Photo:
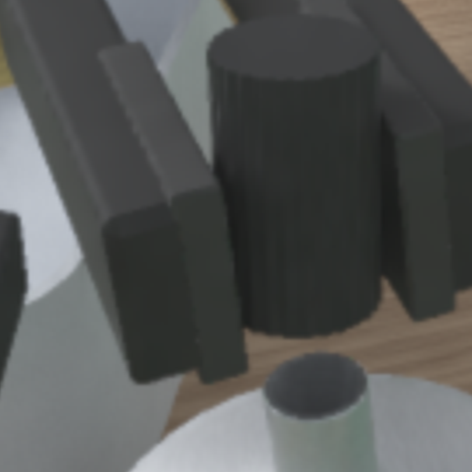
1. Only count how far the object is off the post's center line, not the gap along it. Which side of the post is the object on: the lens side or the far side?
the far side
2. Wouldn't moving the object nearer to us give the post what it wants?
Yes
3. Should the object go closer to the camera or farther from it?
Closer
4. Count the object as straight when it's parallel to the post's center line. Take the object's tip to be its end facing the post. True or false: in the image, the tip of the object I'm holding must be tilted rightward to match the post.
True
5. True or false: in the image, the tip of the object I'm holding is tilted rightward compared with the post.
False
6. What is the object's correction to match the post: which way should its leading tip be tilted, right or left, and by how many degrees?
Right, 5 degrees
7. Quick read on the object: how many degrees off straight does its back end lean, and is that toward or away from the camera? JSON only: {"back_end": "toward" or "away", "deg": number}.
{"back_end": "away", "deg": 7}
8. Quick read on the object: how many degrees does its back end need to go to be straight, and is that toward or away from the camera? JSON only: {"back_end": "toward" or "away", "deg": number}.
{"back_end": "toward", "deg": 7}
